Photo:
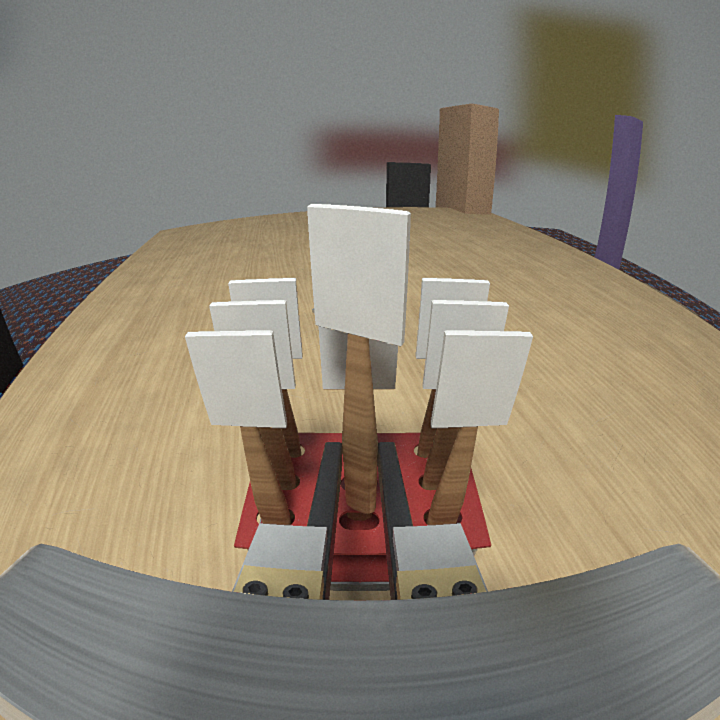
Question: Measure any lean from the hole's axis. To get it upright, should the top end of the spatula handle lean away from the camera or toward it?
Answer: away

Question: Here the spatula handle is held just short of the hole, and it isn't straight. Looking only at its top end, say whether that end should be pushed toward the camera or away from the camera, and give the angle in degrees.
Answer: Away from the camera, 2°

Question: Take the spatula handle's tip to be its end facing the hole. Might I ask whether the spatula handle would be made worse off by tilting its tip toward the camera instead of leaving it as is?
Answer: No

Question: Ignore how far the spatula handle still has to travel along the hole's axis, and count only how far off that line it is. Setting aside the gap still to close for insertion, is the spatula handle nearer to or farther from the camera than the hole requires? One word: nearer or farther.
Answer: farther

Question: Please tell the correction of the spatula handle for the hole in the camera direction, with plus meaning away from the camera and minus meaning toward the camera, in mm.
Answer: -5.6 mm

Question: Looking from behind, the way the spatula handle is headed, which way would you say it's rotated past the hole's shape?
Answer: Clockwise.

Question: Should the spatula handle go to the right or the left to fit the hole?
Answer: It should go to the left.

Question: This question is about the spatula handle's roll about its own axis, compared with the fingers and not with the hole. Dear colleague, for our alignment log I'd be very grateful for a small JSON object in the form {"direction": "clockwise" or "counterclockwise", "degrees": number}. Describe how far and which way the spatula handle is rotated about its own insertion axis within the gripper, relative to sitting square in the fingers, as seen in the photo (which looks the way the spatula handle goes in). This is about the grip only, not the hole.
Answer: {"direction": "clockwise", "degrees": 27}
